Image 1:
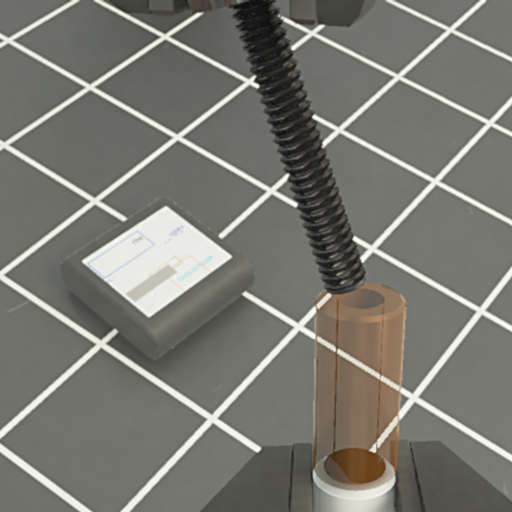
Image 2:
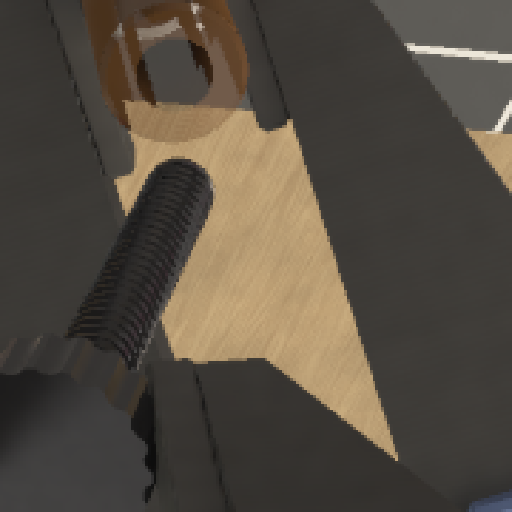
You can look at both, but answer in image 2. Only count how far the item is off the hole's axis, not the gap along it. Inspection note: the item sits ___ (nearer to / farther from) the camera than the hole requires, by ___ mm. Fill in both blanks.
Farther from, 5.2 mm
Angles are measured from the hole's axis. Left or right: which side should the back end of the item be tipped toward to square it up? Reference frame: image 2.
Right
